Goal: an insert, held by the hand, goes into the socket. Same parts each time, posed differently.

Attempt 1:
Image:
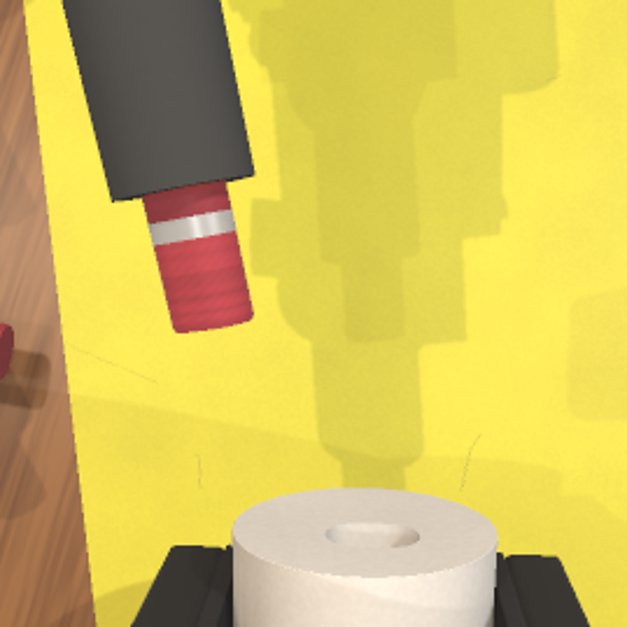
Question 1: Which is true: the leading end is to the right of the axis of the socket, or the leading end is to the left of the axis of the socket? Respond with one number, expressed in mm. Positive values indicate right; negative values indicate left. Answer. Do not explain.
-20
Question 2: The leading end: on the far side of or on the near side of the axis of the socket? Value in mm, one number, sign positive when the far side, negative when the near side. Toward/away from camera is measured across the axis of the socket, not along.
9

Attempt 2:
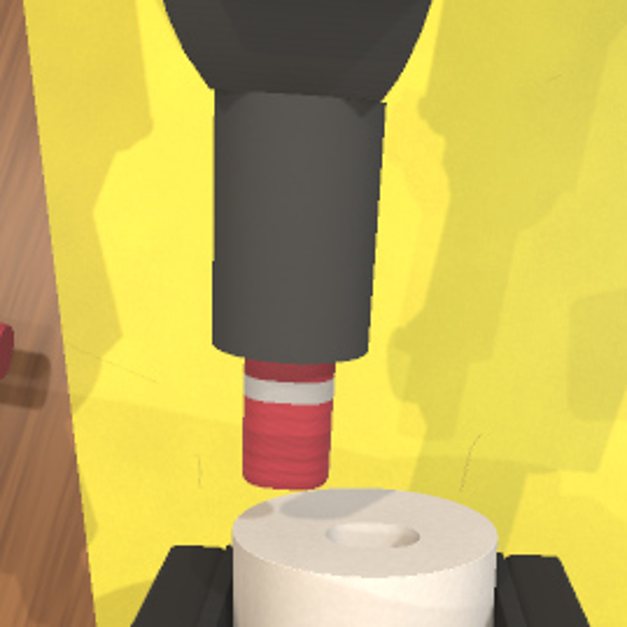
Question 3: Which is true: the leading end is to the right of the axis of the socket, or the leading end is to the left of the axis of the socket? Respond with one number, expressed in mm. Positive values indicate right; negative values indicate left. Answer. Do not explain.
-11
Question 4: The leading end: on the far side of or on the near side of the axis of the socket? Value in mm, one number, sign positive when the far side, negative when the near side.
2
